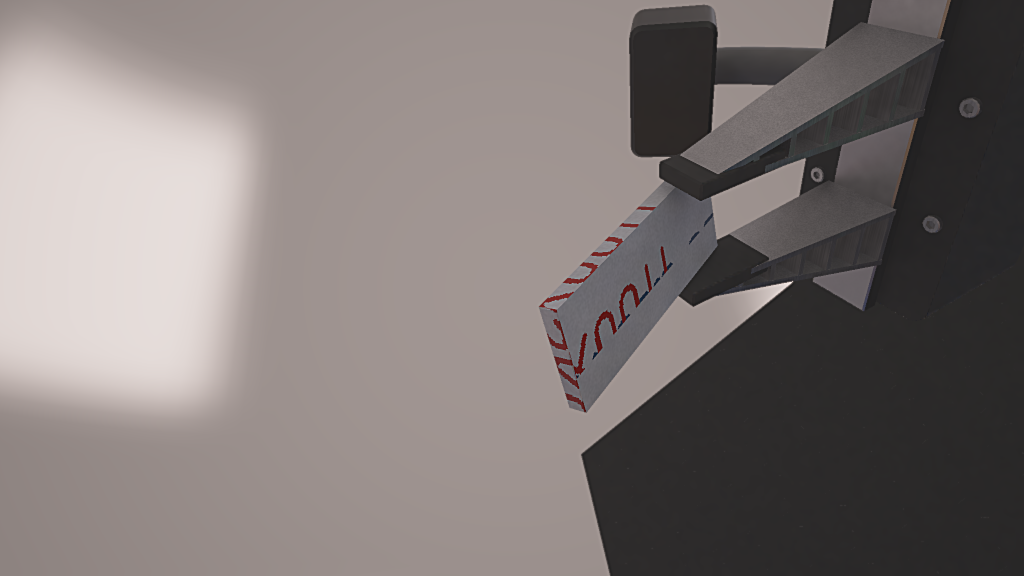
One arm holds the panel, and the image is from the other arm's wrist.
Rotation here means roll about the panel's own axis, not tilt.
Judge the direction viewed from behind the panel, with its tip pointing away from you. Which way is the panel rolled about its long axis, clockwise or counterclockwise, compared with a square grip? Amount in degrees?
clockwise, 11 degrees
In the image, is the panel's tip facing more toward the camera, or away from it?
toward
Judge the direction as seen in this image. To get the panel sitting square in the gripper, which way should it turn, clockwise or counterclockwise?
clockwise
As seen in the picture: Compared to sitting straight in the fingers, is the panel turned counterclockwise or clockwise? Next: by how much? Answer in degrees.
counterclockwise, 11 degrees
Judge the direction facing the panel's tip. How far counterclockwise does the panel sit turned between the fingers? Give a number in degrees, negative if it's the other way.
11
